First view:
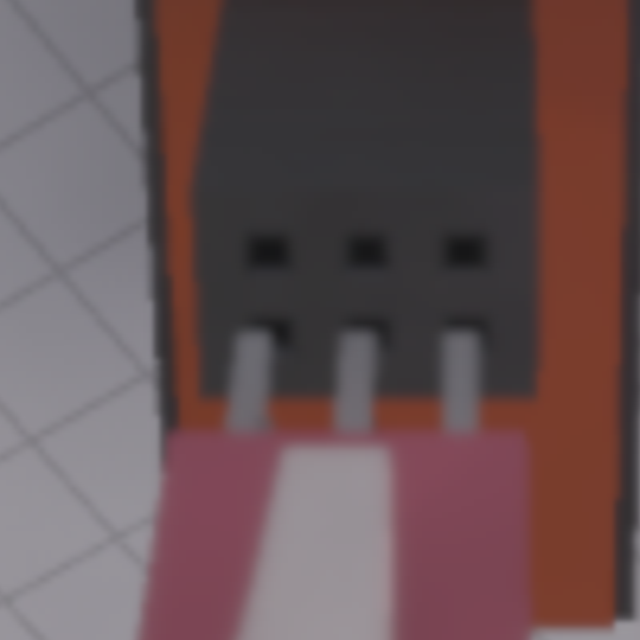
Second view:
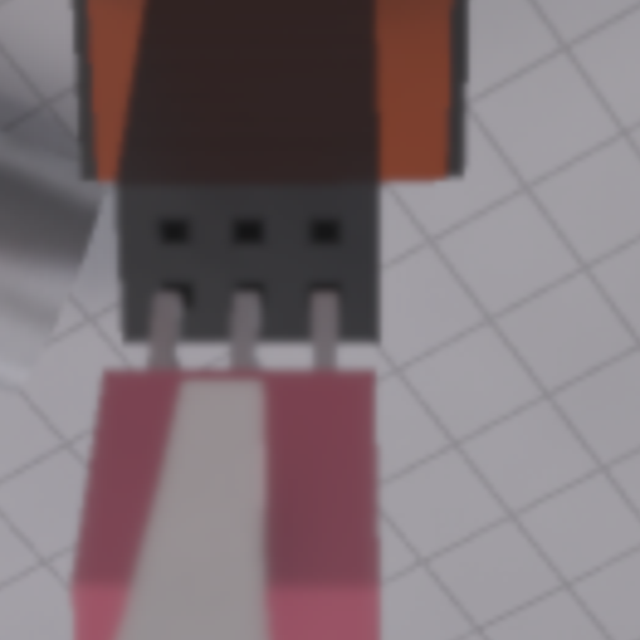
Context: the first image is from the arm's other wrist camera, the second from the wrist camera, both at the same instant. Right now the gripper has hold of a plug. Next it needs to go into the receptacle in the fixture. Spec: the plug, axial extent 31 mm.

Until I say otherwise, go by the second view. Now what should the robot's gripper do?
It's lined up and straight, so guide it straight in.
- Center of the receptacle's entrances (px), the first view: (367, 296)
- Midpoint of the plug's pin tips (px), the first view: (359, 389)
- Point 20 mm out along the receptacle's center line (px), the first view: (352, 533)
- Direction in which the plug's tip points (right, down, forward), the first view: [-0.01, -0.44, 0.90]
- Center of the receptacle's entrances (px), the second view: (249, 265)
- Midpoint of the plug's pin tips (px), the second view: (247, 336)
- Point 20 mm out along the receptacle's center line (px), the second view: (238, 446)
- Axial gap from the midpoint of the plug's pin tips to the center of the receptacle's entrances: 8 mm
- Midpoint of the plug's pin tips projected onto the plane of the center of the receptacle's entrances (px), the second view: (251, 265)
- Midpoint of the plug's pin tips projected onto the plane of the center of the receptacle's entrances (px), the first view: (364, 297)
